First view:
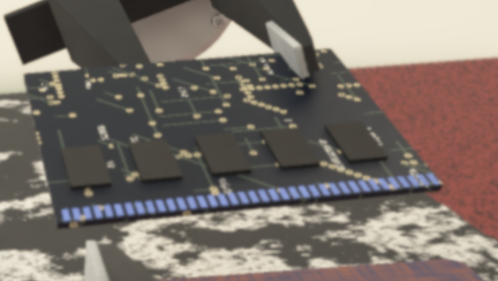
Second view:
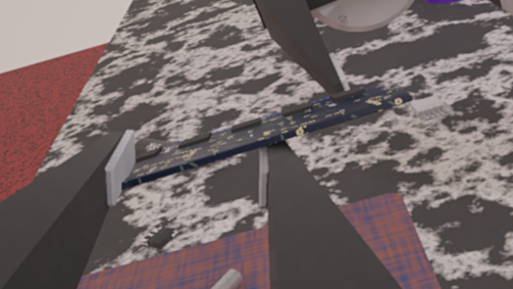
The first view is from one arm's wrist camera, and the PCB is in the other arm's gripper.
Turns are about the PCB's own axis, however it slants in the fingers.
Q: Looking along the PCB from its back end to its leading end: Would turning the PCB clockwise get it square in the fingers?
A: yes
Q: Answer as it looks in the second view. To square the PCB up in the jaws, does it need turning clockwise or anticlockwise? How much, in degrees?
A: clockwise, 18°
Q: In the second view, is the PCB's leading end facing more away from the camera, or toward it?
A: away
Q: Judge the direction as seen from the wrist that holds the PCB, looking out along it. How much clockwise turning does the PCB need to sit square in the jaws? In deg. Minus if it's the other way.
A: +18
